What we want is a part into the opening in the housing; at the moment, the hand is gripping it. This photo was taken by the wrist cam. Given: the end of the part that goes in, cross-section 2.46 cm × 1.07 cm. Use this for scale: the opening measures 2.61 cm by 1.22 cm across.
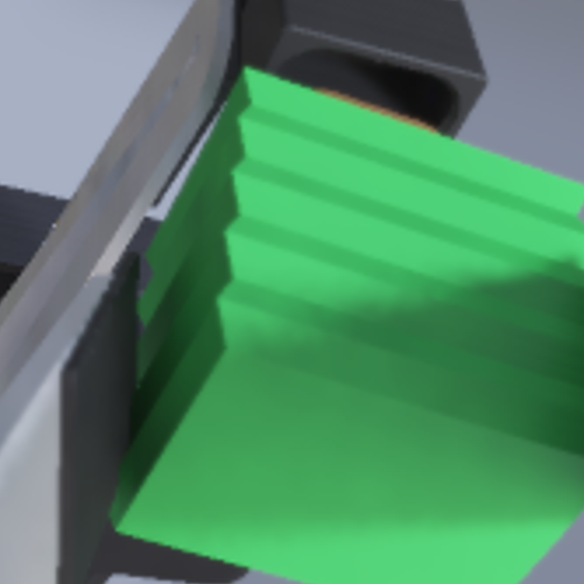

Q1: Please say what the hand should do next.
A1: Tilt the part's tail end 8 deg to the right, pivoting on its tip. Move the part 1.3 mm to the right and 2.0 mm toward the viewer. Then guide it straight in.

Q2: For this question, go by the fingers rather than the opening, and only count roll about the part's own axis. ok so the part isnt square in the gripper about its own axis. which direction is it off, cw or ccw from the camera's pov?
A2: cw

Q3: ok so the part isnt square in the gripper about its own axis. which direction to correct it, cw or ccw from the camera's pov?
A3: ccw

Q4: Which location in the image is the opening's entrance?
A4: (365, 99)

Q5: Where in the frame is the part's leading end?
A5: (362, 132)

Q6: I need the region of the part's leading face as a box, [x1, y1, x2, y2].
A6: [280, 88, 443, 175]

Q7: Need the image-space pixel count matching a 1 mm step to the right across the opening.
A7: 7.3

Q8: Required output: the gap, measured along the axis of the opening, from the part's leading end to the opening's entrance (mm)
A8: 4.1 mm

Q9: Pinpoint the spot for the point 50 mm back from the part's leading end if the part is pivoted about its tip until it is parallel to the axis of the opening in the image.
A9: (430, 470)

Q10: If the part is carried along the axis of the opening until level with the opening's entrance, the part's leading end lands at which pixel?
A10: (358, 112)

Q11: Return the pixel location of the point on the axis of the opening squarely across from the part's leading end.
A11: (369, 120)
